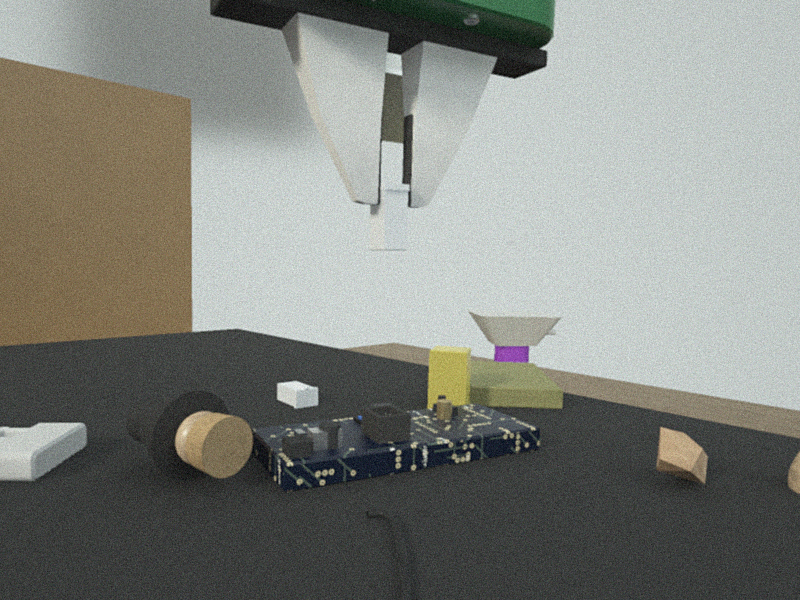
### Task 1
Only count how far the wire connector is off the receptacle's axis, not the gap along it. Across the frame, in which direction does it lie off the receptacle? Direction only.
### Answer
left

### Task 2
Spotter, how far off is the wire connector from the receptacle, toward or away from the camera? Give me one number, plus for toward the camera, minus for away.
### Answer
+17.4 mm
